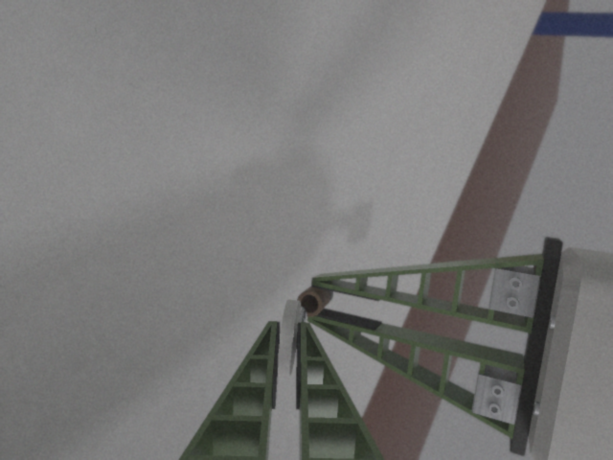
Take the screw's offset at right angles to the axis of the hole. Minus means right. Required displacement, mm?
-2 mm
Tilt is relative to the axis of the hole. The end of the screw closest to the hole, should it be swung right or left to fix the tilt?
It should be swung right.
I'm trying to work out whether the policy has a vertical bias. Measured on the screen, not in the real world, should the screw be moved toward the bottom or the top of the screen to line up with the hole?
Top
